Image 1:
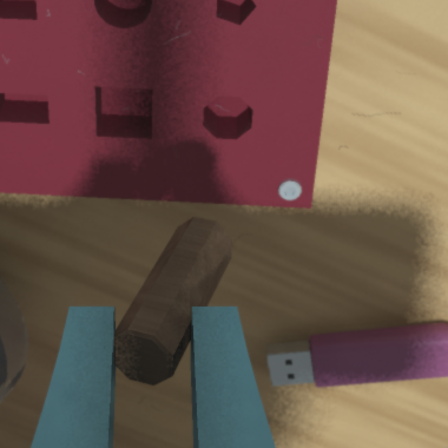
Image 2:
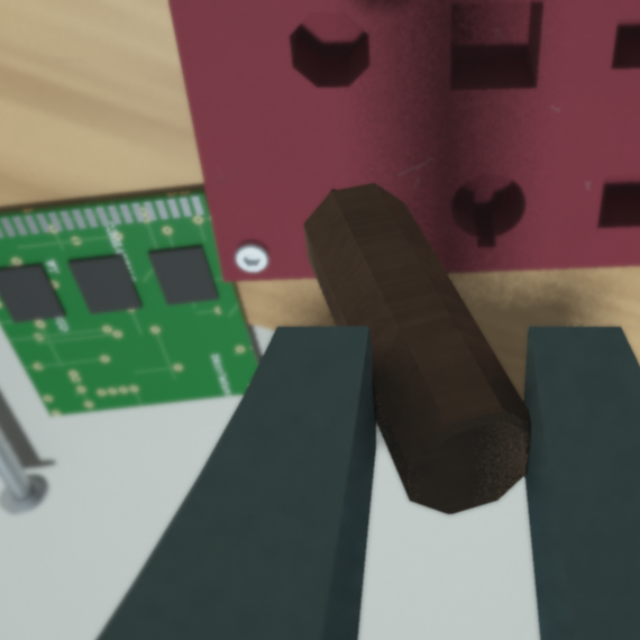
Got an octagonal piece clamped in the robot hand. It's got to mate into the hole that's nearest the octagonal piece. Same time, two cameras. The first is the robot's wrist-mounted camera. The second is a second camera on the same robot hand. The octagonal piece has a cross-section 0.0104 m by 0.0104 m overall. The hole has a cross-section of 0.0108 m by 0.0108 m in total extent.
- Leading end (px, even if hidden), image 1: [205, 240]
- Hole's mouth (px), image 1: [227, 117]
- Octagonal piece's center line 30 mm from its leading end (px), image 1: [147, 346]
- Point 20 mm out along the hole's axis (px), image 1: [226, 166]
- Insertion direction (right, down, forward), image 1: [0.08, -0.55, 0.83]
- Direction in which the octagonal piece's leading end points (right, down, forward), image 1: [0.35, -0.51, 0.79]
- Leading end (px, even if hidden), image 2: [355, 228]
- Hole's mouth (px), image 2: [330, 50]
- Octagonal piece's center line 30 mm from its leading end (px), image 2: [461, 439]
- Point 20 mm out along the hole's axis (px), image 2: [326, 119]
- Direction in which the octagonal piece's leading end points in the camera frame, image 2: [-0.35, -0.63, 0.70]
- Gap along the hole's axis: 44.6 mm
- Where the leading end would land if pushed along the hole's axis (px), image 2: [356, 44]
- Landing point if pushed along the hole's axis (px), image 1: [211, 120]
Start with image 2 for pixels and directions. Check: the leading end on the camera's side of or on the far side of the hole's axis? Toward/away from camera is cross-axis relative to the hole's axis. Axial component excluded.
Camera's side
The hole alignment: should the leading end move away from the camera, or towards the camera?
Away
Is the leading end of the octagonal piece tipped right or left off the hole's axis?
Left
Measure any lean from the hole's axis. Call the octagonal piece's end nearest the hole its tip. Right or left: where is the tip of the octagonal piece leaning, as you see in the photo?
left
